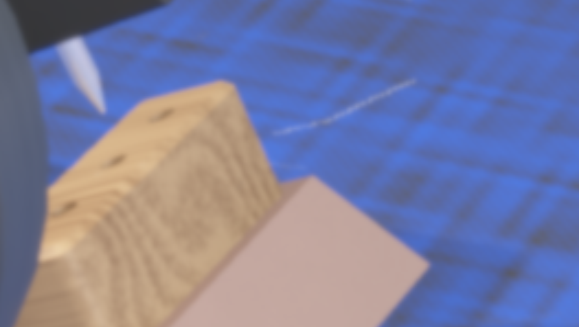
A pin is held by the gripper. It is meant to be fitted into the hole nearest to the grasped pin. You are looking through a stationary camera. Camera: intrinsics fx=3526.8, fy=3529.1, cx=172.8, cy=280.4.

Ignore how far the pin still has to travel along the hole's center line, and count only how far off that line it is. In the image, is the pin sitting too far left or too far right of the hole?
Right
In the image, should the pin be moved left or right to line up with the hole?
Left
